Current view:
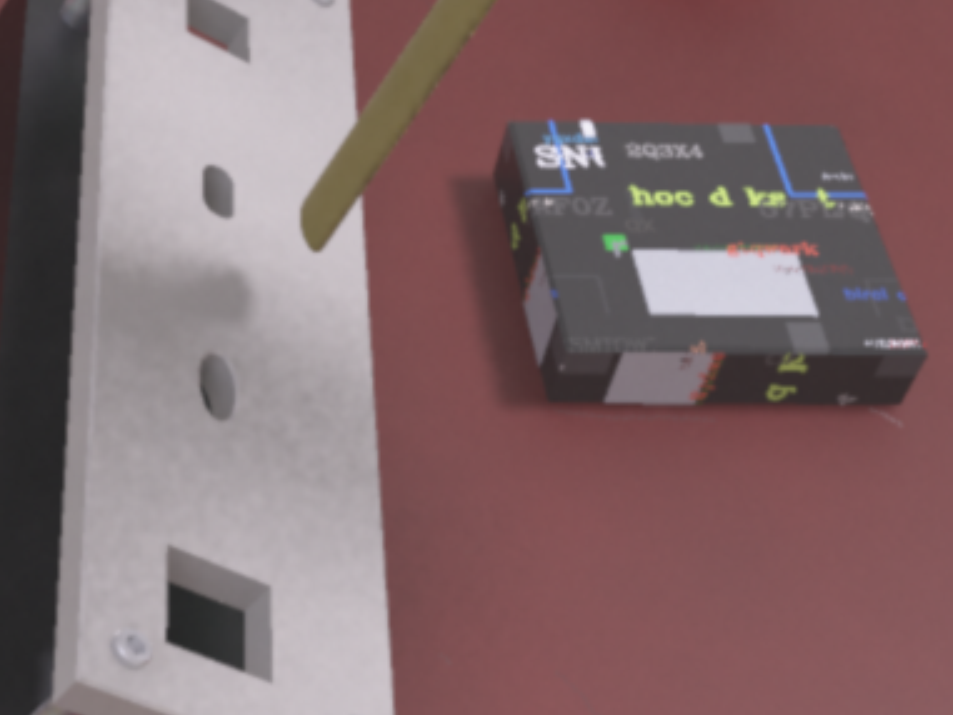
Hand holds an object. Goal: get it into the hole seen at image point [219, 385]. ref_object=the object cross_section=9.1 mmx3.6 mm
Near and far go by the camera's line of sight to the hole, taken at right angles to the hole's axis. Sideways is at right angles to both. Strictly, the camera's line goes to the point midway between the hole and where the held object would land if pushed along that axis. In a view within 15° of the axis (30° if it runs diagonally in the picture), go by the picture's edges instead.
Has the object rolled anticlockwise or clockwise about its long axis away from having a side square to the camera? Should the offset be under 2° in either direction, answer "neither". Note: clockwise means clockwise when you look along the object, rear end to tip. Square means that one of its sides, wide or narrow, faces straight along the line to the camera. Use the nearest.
anticlockwise

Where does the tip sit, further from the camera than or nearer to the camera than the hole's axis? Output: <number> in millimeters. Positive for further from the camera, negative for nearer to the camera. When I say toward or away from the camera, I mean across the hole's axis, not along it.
17.9

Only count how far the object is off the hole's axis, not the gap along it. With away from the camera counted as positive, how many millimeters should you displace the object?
-17.9 mm
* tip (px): (312, 226)
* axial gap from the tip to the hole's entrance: 11.7 mm
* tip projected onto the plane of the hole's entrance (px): (254, 293)
